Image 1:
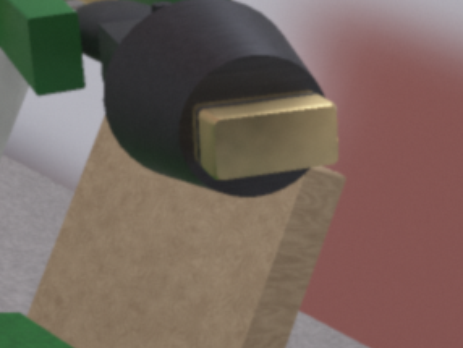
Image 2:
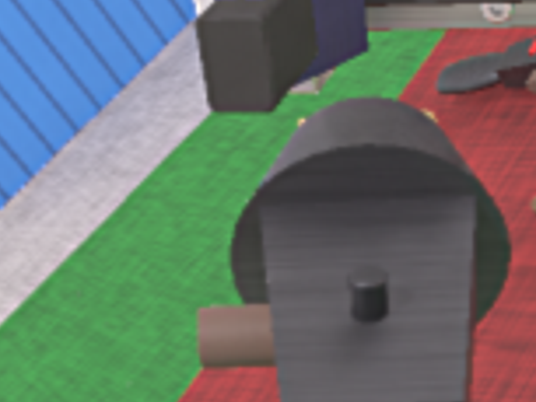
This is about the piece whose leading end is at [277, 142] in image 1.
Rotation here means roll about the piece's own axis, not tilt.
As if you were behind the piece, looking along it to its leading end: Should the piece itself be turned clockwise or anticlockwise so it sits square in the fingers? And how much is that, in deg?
Clockwise, 3°
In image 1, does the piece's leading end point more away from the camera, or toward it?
Toward
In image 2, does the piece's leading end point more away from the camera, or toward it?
Away
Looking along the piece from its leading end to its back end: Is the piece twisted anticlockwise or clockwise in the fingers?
Clockwise
